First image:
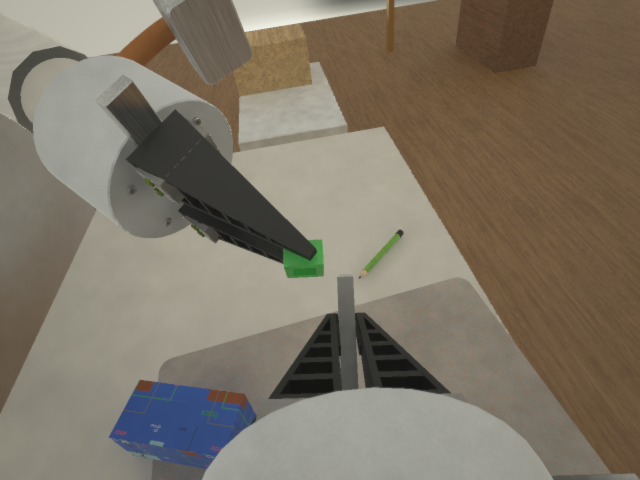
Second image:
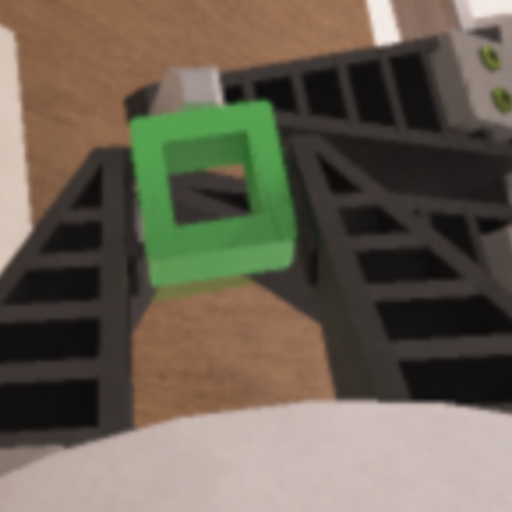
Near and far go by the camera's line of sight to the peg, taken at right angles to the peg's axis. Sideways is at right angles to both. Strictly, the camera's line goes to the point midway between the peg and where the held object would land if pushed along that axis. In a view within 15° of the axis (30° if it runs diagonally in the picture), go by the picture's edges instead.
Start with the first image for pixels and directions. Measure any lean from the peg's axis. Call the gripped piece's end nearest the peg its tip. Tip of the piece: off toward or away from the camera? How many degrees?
Toward, 11°
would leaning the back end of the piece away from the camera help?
no
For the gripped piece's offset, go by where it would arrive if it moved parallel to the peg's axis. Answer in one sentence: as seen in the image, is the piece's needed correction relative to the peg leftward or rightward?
Its needed correction is rightward.
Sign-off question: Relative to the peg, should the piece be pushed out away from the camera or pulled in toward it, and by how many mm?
In toward the camera, 1.9 mm
